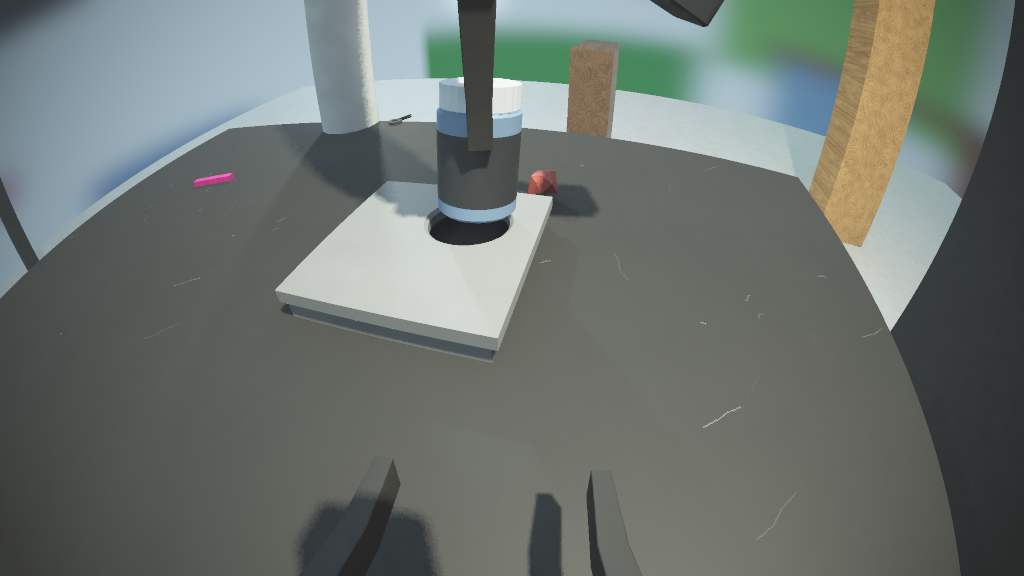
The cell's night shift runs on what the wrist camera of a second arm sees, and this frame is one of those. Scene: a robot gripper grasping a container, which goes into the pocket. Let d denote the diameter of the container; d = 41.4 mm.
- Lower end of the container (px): [476, 207]
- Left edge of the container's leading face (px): [441, 207]
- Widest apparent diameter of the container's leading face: 70 px
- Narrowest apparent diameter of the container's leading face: 29 px
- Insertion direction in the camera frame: [0.00, 0.77, 0.64]
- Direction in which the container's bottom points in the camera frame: [-0.06, 0.81, 0.59]
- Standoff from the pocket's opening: 8 mm
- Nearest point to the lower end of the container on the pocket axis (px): [467, 208]
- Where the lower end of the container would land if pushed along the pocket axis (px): [477, 219]
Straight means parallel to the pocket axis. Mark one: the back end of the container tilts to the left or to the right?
right
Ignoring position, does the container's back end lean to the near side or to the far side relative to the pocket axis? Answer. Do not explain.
Far side
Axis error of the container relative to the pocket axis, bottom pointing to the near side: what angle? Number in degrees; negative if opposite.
3
